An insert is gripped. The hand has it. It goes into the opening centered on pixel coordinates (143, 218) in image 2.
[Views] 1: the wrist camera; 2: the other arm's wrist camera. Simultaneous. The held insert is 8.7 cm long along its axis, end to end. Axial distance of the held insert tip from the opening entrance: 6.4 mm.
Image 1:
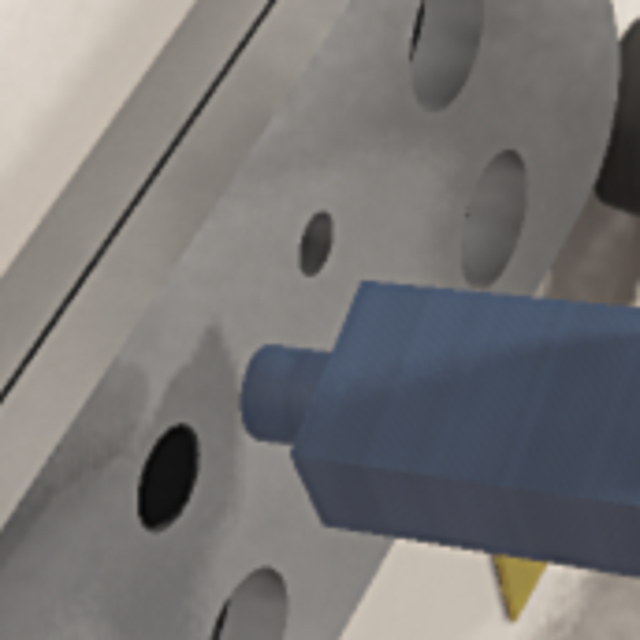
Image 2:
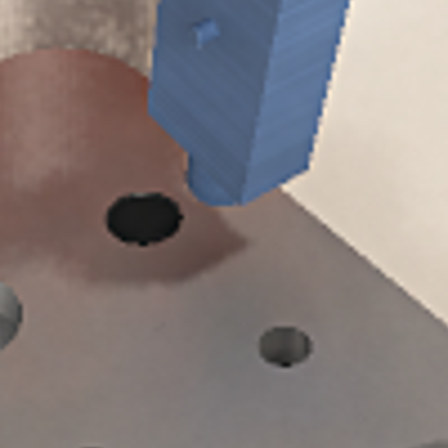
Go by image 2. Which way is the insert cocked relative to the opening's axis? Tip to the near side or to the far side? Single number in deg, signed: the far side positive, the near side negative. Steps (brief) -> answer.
If it were straight, the insert would be seen about 47° from end-on
It's seen about 42° from end-on
Its rear end leans 47 - 42 = 5° to the near side, so its tip points to the far side
Final answer: +5

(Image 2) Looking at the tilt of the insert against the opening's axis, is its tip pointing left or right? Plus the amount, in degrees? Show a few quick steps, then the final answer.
Tip at (219, 182)
20 mm back along its center line: (242, 47)
If it were straight, that would be at (217, 34)
The difference has a component of 24.5 px right
At about 10.15 px/mm, that's 24.5 / 10.15 = 2.4 mm
Its rear end leans asin(2.4 / 20) = 7° that way, so its tip points left
Final answer: 7 degrees left

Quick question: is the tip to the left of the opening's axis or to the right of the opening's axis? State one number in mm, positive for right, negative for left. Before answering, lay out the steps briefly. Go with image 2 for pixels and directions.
Tip at (219, 182), opening at (143, 218)
Gap along the axis ≈ 6.4 mm
Pushed straight in, it lands at (219, 225)
Its miss has a component of 75.6 px right
Scale that way ≈ 9.05 px/mm
Offset = 75.6 / 9.05 = 8.4 mm
Final answer: +8.4

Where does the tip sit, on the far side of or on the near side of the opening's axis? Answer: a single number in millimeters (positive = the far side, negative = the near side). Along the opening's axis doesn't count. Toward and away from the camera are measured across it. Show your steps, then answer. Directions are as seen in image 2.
Image 2: tip at (219, 182), opening at (143, 218)
Image 1: tip at (261, 392), opening at (168, 478)
Let g be the gap along the axis, d the offset away from image 2's camera, and s the offset to the right in image 2
s ≈ 8.4 mm
In image 2 it looks 3.3 mm out along the axis: 0.72 g + 0.69 d - 0.02 s = 3.3
In image 1 it looks 4.5 mm out along the axis: 0.87 g - 0.43 d - 0.22 s = 4.5
Solving: g = 6.5 mm, d = -1.7 mm
Final answer: -1.7
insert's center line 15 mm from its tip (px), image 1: (448, 416)
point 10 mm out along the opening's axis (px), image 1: (280, 515)
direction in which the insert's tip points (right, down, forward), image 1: [-0.91, -0.11, 0.40]
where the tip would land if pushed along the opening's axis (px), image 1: (189, 369)

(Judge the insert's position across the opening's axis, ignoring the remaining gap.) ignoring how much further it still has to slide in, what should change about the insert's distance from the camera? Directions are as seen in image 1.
make it farther

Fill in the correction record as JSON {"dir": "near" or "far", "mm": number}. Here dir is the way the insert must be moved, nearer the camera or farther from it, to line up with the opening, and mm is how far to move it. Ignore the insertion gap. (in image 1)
{"dir": "far", "mm": 2.1}
